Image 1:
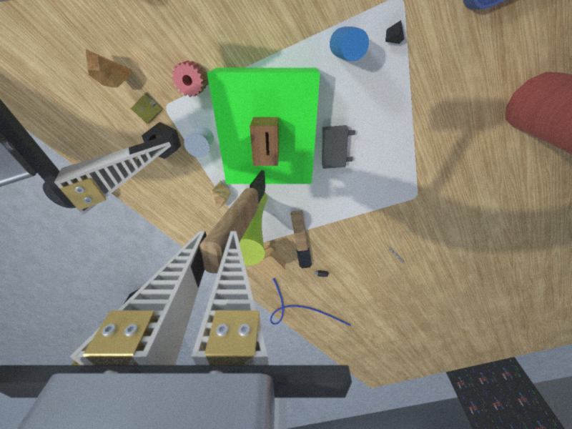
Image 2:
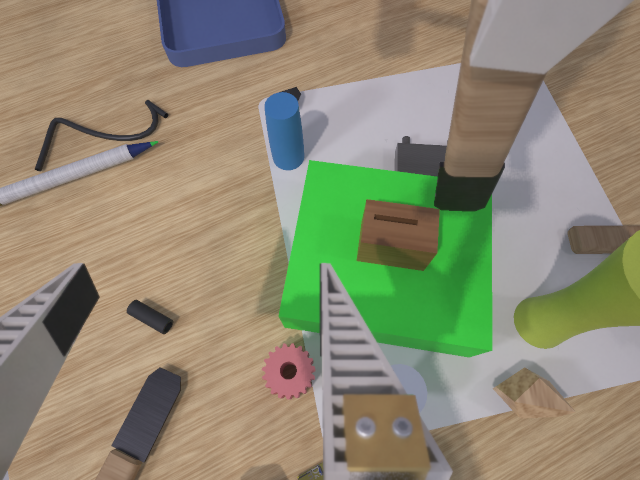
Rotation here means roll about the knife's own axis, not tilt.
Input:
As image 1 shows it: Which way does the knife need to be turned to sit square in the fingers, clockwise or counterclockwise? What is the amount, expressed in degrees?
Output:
Clockwise, 0.7°
